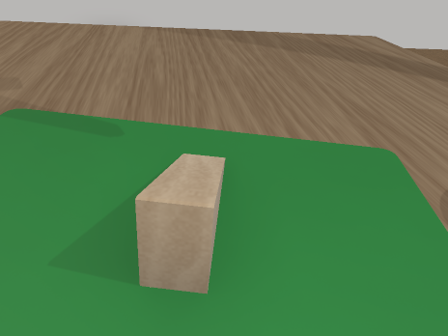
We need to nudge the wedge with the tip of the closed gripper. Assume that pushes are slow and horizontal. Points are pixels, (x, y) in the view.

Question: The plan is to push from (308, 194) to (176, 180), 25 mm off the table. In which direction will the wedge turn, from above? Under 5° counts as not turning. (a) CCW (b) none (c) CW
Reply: a
